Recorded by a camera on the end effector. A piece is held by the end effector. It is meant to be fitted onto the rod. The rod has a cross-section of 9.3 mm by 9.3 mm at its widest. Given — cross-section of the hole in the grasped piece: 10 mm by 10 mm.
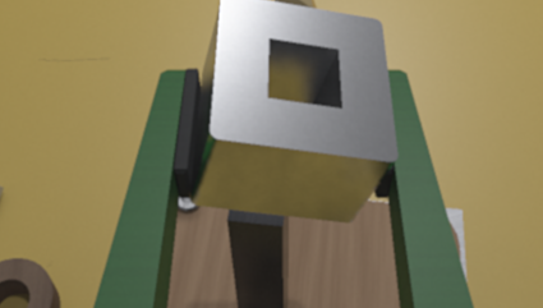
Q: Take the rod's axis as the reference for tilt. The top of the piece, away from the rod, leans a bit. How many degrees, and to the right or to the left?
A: 14° to the right
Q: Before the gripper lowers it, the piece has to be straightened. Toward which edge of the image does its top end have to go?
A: Left
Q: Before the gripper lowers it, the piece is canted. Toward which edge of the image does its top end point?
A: Right
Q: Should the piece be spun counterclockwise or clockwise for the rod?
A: Clockwise
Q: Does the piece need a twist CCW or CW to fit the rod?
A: It needs a 7° twist CW.
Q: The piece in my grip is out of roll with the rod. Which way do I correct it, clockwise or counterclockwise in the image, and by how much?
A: Clockwise, by 7°.
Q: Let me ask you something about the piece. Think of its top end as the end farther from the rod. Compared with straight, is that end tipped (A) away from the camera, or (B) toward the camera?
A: B
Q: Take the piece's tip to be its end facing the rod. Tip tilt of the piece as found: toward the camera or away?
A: As found, the tip is tilted 3° away from the camera.
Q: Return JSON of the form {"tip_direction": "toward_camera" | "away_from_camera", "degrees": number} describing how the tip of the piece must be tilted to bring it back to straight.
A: {"tip_direction": "toward_camera", "degrees": 3}
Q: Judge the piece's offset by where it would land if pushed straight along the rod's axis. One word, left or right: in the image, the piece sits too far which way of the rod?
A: right
